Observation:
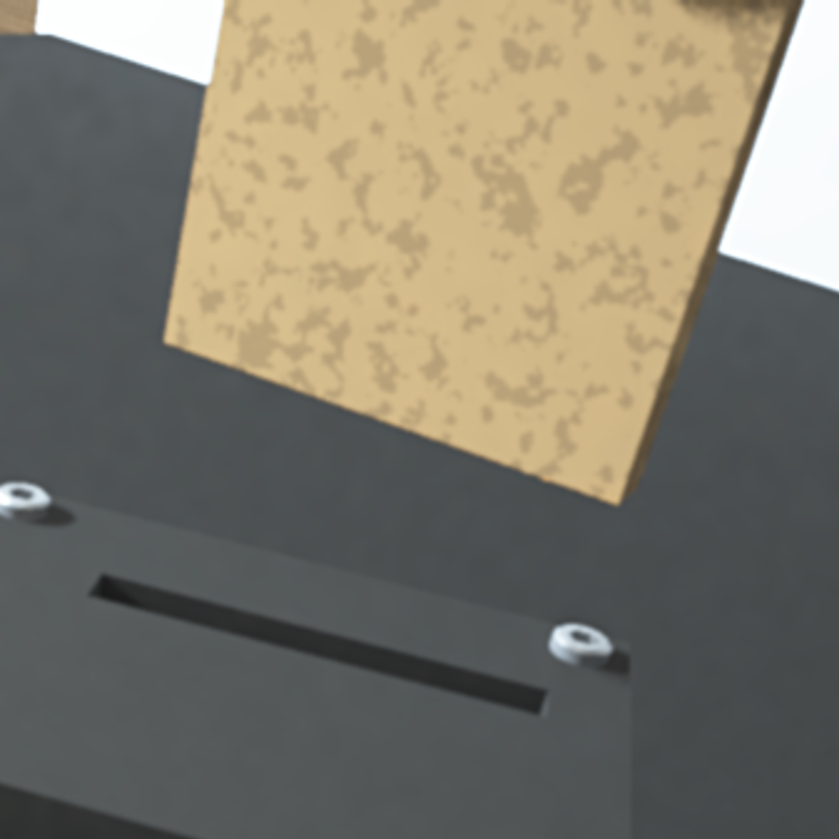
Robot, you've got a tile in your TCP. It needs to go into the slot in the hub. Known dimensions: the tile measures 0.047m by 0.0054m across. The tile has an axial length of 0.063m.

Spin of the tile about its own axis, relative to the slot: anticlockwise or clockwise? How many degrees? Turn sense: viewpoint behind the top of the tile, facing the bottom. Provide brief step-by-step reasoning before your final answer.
Across its bottom, its midline runs from [178, 338] to [627, 498]
Matched to the slot, that would run from [148, 357] to [640, 472]
So it's rolled about 18° clockwise
Answer: 18° clockwise
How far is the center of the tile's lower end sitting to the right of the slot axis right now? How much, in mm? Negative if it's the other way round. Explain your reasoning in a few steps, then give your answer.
Bottom at [388, 413], slot at [316, 642]
Gap along the axis ≈ 25.0 mm
Pushed straight in, it lands at [328, 644]
Its miss has a component of 12.7 px to the right
Scale that way ≈ 9.88 px/mm
Offset = 12.7 / 9.88 = 1.3 mm
Answer: 1.3
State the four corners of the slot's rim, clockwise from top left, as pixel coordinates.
[102, 573], [548, 690], [546, 717], [87, 595]
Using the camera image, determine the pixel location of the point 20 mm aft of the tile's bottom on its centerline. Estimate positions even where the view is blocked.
[442, 197]
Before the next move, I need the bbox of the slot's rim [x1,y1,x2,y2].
[87, 573, 548, 717]
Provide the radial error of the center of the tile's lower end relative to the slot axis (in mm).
1.3
